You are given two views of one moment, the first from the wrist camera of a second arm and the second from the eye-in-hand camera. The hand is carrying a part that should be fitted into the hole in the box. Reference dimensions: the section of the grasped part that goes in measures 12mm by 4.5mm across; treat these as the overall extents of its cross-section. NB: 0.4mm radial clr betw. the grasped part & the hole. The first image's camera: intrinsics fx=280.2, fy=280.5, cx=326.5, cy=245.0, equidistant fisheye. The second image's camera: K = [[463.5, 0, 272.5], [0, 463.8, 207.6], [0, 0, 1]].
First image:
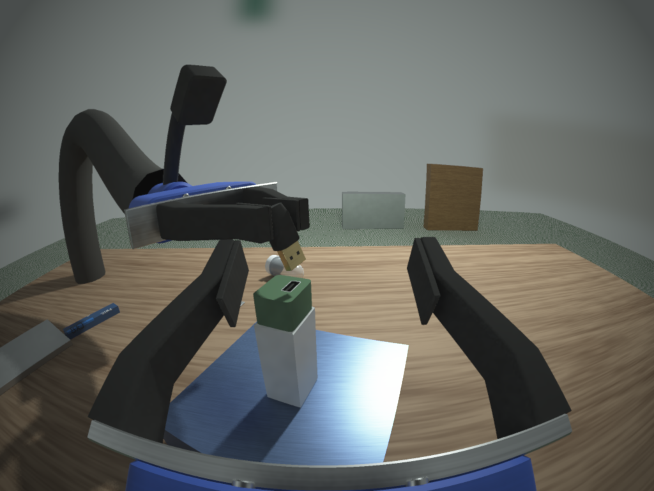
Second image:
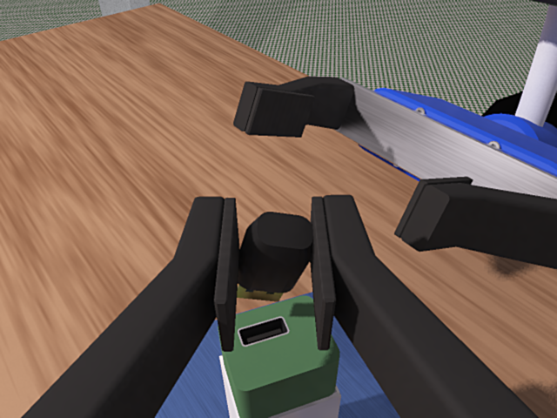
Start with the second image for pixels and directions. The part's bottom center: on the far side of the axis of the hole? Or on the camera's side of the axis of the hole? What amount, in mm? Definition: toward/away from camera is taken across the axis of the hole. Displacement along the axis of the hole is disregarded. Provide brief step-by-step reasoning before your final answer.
The second image: bottom at (256, 291), hole at (263, 331)
The first image: bottom at (296, 265), hole at (291, 286)
Let g be the gap along the axis, d the offset away from the second image's camera, and s the offset to the right in the second image
s ≈ -1.2 mm
In the second image it looks 10.0 mm out along the axis: 0.57 g + 0.82 d + 0.01 s = 10.0
In the first image it looks 10.7 mm out along the axis: 0.9 g - 0.3 d - 0.32 s = 10.7
Solving: g = 12.6 mm, d = 3.4 mm
So: 3.4 mm to the far side

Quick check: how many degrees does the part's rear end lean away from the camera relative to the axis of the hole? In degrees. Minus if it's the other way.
-17

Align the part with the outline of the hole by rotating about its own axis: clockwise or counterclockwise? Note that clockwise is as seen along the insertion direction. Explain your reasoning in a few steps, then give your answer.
Across its bottom, its midline runs from (233, 289) to (278, 294)
Matched to the hole, that would run from (234, 296) to (277, 287)
So it's rolled about 19° clockwise
So: Counterclockwise

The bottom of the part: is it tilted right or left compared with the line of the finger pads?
Left

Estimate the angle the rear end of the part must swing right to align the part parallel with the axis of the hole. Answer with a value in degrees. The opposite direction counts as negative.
-12

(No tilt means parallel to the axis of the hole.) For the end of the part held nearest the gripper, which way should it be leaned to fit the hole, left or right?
left

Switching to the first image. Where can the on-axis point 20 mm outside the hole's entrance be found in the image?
(289, 251)

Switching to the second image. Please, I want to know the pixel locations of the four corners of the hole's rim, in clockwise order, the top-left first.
(238, 330), (282, 317), (288, 332), (243, 346)

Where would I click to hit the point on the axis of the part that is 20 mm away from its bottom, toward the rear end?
(272, 257)

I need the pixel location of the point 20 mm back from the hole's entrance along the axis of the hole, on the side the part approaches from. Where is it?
(260, 283)

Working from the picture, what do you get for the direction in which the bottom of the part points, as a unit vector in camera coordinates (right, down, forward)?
[-0.21, 0.53, 0.82]

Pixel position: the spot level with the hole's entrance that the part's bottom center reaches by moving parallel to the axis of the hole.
(258, 320)

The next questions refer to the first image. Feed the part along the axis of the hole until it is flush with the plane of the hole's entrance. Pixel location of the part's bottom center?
(297, 286)

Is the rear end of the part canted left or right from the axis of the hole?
Left

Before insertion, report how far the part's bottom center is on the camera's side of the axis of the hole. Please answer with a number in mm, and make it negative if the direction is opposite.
1.5

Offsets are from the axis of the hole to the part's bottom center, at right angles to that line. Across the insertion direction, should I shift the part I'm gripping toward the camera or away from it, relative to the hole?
I should shift it away from the camera.
